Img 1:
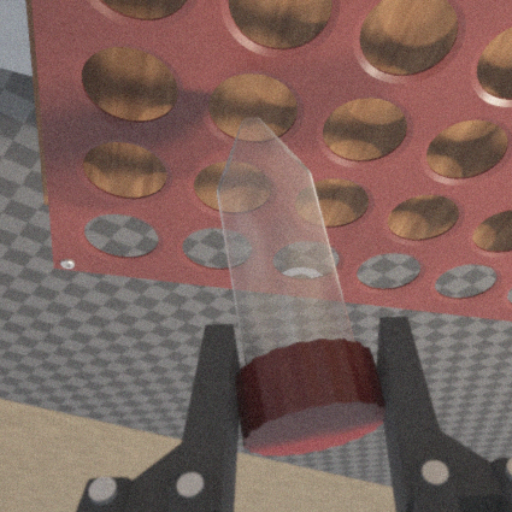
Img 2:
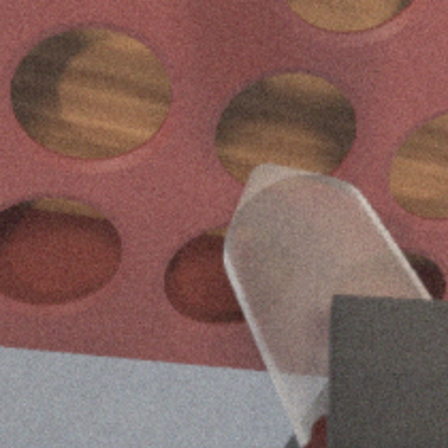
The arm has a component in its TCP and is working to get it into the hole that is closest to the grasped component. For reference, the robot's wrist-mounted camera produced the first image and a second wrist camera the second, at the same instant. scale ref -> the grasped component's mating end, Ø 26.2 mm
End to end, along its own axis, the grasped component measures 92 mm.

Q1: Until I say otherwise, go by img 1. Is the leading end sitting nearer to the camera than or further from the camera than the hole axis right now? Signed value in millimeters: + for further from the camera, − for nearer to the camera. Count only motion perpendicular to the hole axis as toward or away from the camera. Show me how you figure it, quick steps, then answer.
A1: Img 1: leading end at (251, 125), hole at (253, 112)
Img 2: leading end at (266, 179), hole at (287, 138)
Let g be the gap along the axis, d the offset away from img 1's camera, and s the offset to the right in img 1
s ≈ -0.4 mm
In img 1 it looks 3.5 mm out along the axis: 0.66 g + 0.75 d = 3.5
In img 2 it looks -6.0 mm across the axis (right is positive): 0.92 d + 0.4 s = -6.0
Solving: g = 12.5 mm, d = -6.3 mm
=> -6.3

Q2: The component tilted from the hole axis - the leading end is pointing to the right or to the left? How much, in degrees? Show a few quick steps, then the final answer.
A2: Leading end at (251, 125)
50 mm back along its center line: (282, 270)
If it were straight, that would be at (249, 266)
The difference has a component of 33.4 px to the right
At about 4.03 px/mm, that's 33.4 / 4.03 = 8.3 mm
Its rear end leans asin(8.3 / 50) = 10° that way, so its leading end points to the left
=> left, 10°

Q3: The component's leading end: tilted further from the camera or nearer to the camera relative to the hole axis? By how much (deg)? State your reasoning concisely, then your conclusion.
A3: If it were straight, the component would be seen about 42° from end-on
It's seen about 46° from end-on
Its rear end leans 46 - 42 = 4° further from the camera, so its leading end points nearer to the camera
=> nearer, 4°

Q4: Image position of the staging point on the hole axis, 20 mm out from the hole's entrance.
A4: (252, 159)

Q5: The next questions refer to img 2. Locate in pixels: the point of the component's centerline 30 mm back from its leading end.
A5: (312, 265)

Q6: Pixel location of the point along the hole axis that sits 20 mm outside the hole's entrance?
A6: (309, 203)

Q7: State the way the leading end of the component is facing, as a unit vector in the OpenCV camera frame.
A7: [-0.35, -0.55, 0.75]

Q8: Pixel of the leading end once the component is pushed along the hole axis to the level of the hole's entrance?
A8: (254, 139)

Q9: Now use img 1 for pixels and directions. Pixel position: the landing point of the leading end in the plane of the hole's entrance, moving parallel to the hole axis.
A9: (252, 96)

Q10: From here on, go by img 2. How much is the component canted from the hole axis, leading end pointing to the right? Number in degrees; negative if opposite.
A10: -6

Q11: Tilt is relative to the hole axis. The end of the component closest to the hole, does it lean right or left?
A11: It leans left.
